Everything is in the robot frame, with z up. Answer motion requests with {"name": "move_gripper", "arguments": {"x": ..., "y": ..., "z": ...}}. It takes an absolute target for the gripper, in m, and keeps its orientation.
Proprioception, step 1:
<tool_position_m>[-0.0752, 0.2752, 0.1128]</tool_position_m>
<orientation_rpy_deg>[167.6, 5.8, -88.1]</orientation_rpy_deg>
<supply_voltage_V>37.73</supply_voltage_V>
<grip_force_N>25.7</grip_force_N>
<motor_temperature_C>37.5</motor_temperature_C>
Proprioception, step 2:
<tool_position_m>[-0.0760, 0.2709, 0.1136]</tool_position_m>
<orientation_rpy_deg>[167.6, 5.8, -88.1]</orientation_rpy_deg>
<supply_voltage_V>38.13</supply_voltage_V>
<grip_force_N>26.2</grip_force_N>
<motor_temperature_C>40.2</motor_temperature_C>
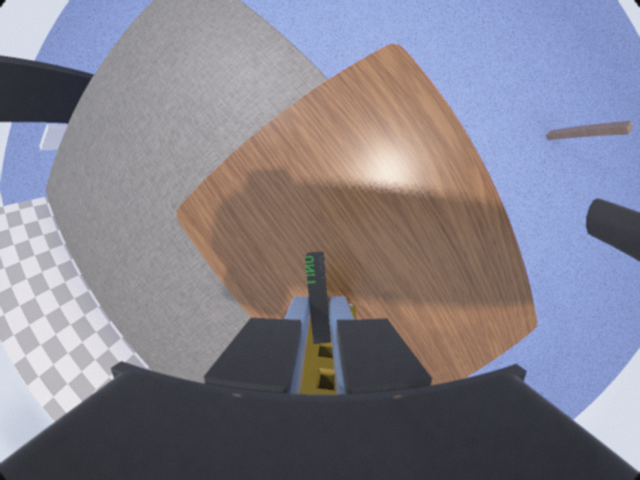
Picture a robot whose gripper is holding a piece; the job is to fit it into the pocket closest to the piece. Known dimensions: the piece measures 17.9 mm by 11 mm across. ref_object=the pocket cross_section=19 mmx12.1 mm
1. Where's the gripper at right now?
[-0.0760, 0.2709, 0.1136]
